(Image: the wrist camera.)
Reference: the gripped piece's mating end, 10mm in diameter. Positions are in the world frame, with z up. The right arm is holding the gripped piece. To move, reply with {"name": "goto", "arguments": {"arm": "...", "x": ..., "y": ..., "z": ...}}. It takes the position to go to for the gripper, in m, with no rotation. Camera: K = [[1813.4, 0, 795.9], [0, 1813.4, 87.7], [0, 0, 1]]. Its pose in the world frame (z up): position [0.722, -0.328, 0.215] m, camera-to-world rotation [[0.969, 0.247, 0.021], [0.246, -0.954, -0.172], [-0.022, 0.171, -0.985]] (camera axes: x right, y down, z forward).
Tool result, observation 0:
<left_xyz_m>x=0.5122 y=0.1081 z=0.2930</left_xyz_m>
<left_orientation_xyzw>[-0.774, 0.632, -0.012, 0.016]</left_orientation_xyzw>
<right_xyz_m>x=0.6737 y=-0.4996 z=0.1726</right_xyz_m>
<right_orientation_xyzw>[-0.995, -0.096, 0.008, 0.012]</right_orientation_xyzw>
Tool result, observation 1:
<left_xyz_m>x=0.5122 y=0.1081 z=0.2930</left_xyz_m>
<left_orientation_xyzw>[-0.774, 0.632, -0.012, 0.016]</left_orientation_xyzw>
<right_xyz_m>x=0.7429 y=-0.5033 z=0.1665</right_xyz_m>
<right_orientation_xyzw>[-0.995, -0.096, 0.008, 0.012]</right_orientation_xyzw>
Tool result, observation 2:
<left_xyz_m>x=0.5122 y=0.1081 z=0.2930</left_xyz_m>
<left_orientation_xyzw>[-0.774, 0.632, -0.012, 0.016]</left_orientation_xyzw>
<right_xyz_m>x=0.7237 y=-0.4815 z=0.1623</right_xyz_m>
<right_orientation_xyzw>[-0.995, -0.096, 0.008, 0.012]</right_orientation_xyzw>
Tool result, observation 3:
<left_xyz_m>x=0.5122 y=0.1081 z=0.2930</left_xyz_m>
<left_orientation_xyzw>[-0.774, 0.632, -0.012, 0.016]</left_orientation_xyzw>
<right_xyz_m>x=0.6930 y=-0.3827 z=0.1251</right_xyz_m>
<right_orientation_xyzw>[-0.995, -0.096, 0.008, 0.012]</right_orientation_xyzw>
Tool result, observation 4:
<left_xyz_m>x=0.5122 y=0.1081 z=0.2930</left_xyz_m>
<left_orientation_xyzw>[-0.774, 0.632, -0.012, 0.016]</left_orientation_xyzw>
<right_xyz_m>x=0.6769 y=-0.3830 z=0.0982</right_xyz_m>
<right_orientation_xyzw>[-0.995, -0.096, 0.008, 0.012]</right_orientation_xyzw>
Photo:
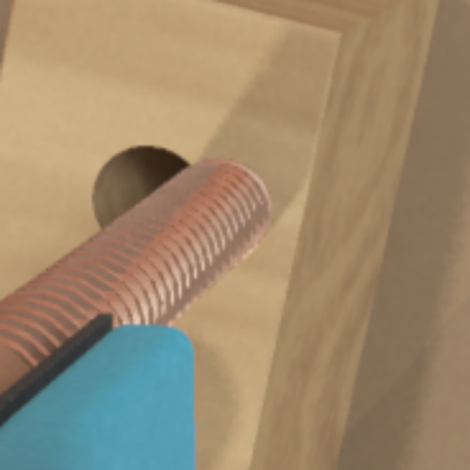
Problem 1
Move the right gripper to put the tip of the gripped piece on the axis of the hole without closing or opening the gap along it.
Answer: {"name": "goto", "arguments": {"arm": "right", "x": 0.6693, "y": -0.3851, "z": 0.0982}}
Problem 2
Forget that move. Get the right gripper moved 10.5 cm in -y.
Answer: {"name": "goto", "arguments": {"arm": "right", "x": 0.6769, "y": -0.4880, "z": 0.0982}}
